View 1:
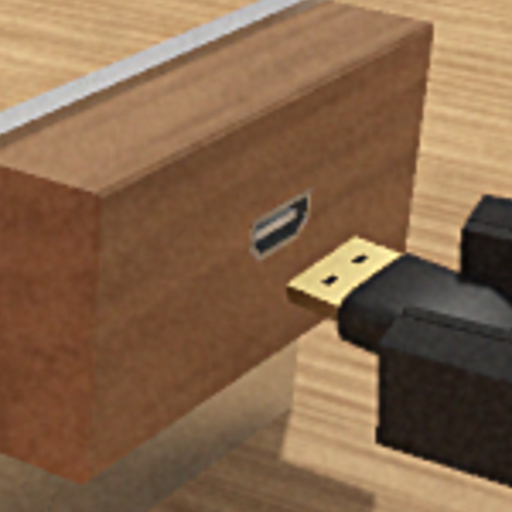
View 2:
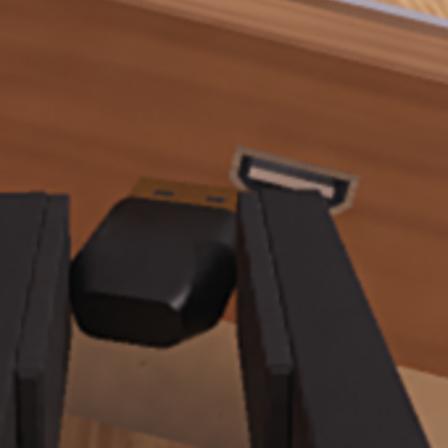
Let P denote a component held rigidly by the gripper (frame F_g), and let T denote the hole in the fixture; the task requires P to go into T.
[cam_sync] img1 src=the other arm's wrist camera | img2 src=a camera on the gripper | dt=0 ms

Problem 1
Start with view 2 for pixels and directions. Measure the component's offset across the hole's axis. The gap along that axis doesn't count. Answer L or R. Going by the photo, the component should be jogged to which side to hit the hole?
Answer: R
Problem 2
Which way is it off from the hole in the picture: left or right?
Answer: Left
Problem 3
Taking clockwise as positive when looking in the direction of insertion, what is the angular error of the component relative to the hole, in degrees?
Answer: -12.1°
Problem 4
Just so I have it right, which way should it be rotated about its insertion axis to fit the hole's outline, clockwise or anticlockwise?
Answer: Clockwise
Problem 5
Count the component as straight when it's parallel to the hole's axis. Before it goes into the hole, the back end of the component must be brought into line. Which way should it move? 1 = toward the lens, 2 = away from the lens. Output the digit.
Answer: 2
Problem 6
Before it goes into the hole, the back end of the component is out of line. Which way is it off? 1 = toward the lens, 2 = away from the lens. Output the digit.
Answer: 1
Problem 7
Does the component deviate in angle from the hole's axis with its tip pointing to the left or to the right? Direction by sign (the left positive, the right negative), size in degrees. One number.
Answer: -9.9
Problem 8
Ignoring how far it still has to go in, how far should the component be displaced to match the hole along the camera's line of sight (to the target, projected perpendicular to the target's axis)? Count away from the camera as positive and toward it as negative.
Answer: +3 mm
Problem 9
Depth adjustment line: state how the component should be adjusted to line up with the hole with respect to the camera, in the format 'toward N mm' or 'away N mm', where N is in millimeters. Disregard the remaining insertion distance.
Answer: away 3 mm
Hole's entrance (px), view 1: (280, 226)
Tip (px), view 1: (320, 273)
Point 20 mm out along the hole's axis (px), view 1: (407, 263)
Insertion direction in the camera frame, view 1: [-0.79, -0.31, 0.52]
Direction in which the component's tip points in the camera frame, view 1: [-0.67, -0.38, 0.63]
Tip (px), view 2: (197, 200)
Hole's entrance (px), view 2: (291, 184)
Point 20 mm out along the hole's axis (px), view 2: (295, 258)
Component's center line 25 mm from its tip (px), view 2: (140, 298)
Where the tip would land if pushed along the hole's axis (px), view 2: (203, 157)
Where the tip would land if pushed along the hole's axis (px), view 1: (235, 248)
